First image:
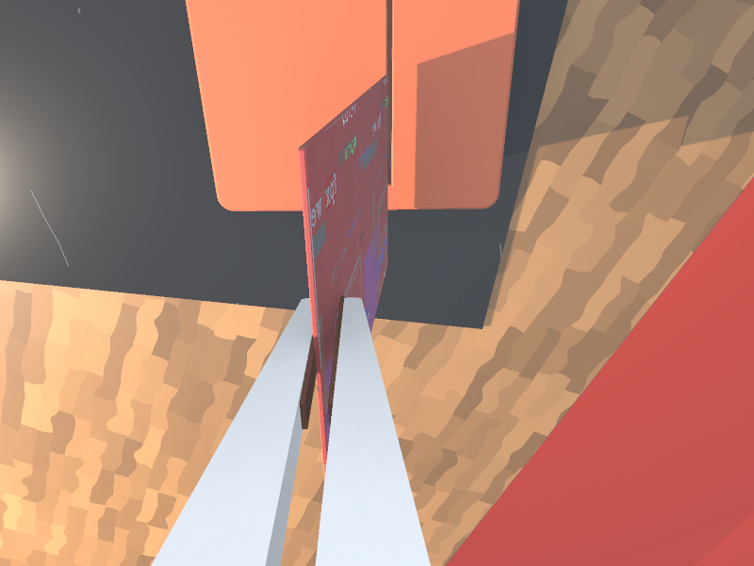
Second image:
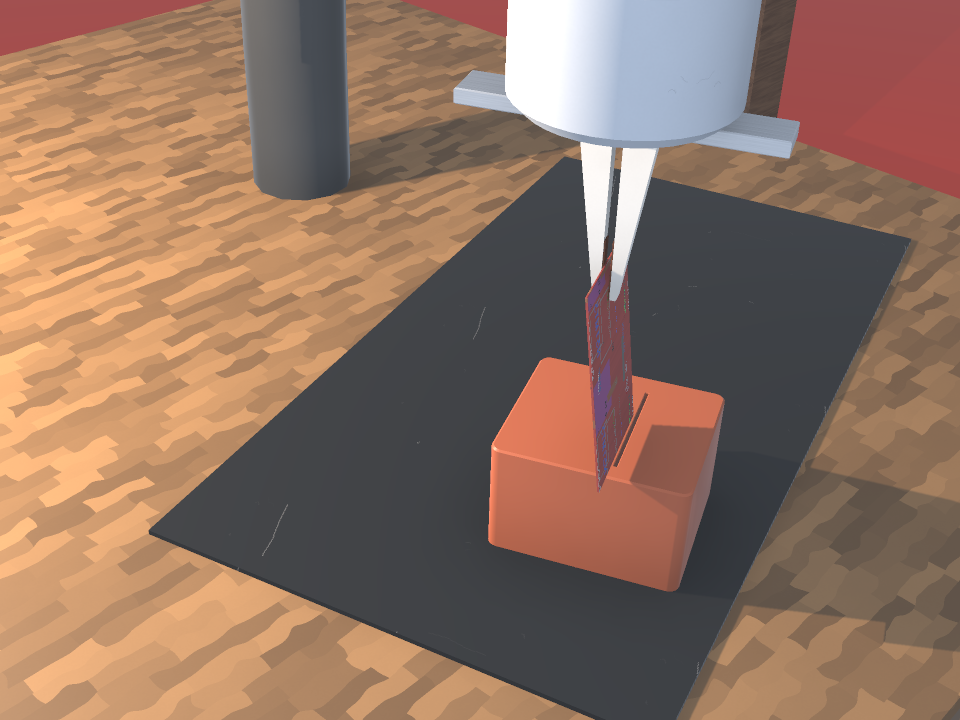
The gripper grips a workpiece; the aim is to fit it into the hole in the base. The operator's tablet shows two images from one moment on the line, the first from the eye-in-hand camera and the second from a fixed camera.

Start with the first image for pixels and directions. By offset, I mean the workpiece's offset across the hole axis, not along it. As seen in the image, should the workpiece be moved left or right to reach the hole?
Right
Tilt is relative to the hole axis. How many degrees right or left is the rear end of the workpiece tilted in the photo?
8° left.
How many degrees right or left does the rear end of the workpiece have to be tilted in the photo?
8° right.
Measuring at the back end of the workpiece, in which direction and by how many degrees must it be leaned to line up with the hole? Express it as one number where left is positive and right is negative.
-8°
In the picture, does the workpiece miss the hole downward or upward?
It misses downward in the picture.
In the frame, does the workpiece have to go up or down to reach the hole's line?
It has to go up in the frame.
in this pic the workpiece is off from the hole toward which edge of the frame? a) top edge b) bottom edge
b
